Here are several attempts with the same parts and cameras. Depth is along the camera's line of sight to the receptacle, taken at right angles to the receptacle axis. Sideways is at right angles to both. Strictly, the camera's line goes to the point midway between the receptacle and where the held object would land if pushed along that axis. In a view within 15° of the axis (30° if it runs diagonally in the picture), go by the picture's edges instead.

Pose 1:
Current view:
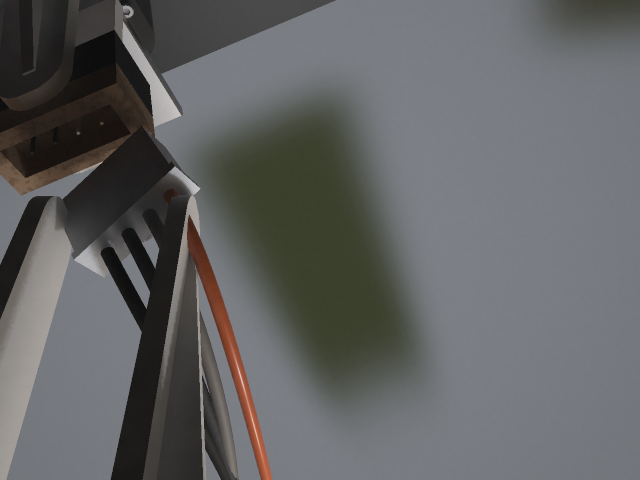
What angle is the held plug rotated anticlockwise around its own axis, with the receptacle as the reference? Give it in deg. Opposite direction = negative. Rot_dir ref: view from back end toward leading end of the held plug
11.4

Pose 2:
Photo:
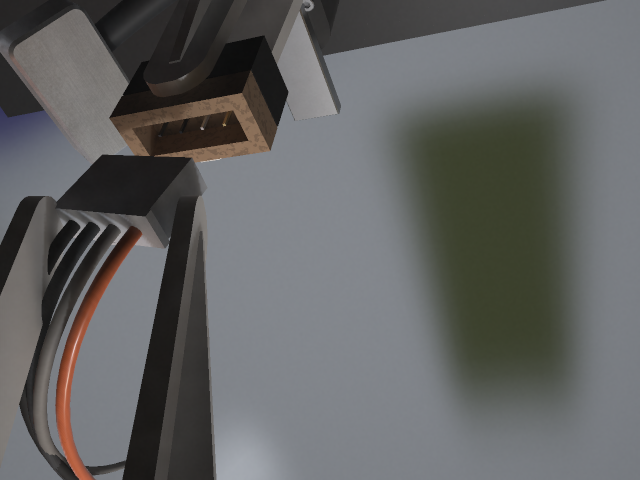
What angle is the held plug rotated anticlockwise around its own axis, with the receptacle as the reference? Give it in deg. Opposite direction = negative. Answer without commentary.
-0.7

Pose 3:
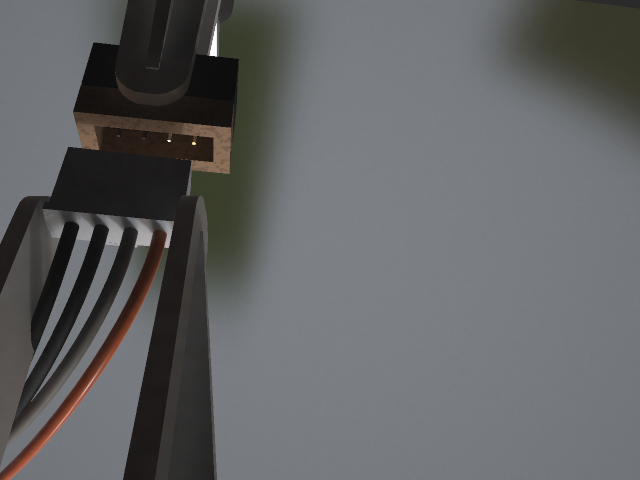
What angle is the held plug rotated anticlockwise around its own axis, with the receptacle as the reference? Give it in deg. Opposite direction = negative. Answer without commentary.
-1.7

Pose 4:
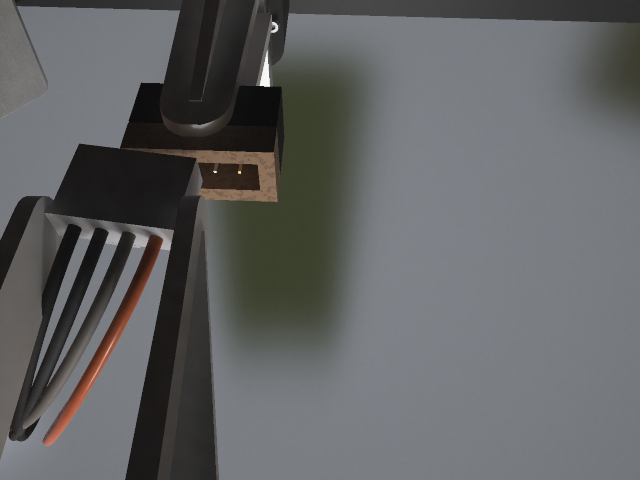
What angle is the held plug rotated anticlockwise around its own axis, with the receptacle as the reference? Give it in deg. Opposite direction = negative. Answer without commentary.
-0.1

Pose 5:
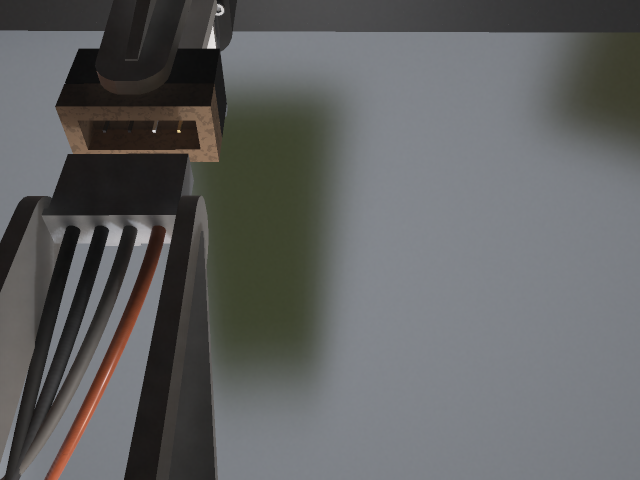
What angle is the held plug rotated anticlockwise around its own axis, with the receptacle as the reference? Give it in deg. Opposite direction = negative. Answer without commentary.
0.0

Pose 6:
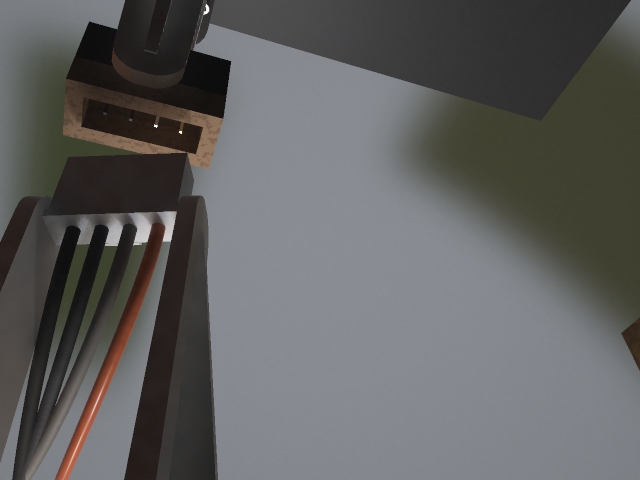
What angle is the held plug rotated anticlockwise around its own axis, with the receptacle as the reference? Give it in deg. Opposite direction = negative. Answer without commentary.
20.9

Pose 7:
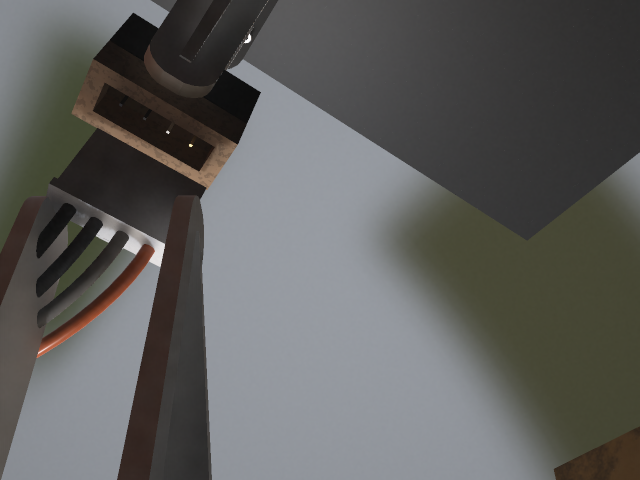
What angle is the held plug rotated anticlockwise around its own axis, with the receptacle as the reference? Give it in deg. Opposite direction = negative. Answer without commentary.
3.7

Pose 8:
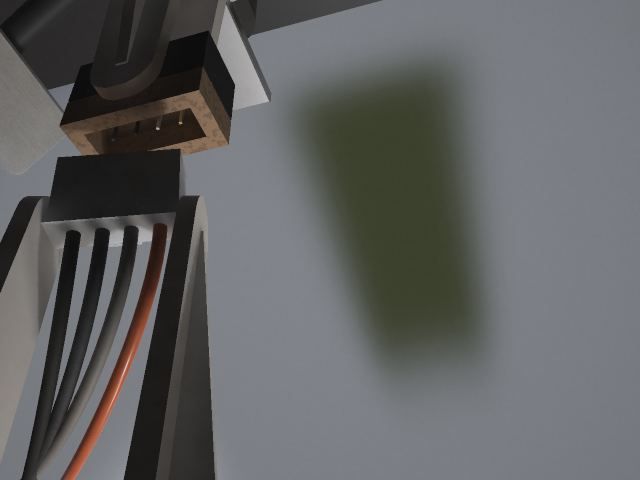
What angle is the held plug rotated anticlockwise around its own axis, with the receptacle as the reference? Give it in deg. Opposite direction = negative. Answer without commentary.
-16.7
